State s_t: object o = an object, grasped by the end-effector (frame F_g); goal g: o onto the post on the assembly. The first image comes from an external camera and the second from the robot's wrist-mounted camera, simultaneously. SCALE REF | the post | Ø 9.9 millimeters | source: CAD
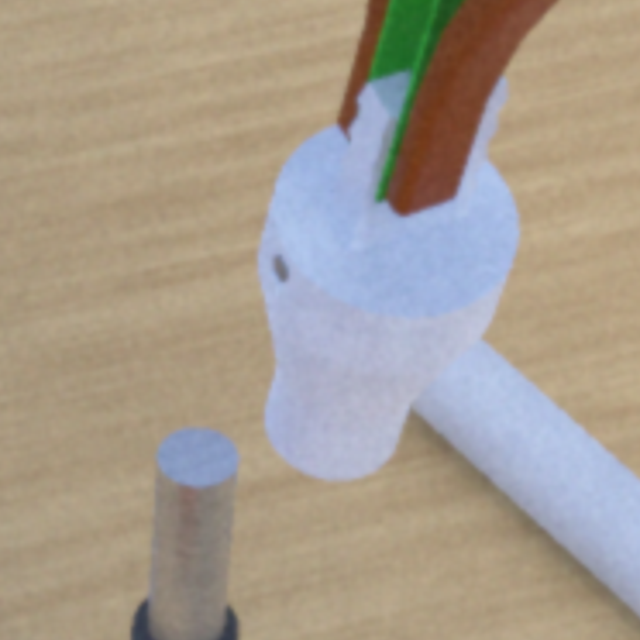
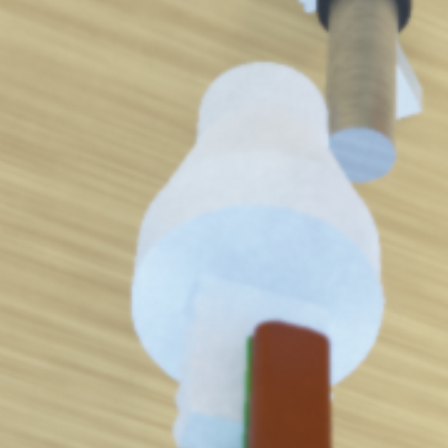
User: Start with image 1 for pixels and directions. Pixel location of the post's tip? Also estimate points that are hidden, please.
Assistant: (197, 456)

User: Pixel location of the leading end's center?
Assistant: (331, 425)

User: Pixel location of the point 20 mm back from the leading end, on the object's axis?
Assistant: (362, 325)

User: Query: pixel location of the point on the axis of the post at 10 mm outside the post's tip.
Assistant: (202, 397)

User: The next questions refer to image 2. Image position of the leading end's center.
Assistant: (263, 117)

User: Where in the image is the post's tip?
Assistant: (358, 155)

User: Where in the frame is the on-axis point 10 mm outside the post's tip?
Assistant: (356, 208)

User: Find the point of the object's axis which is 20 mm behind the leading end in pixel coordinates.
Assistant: (260, 206)

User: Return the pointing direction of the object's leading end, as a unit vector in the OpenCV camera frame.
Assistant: [0.00, -0.65, 0.76]

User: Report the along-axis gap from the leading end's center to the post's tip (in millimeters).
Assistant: 4

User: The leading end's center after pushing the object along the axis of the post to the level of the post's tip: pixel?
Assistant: (265, 94)

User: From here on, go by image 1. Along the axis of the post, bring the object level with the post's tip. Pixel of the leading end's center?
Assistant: (328, 451)

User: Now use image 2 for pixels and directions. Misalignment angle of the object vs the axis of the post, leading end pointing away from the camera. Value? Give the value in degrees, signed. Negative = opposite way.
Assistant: 11

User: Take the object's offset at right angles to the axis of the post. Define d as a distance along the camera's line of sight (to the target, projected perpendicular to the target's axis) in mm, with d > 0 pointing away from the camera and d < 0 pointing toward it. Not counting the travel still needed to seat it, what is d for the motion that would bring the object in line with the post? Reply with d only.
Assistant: 10

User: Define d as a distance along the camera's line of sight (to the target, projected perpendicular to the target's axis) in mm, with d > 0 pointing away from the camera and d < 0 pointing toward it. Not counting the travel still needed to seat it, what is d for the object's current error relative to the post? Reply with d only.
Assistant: -10

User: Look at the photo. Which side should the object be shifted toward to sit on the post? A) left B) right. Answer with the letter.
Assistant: B

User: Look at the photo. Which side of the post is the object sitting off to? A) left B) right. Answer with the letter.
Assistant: A
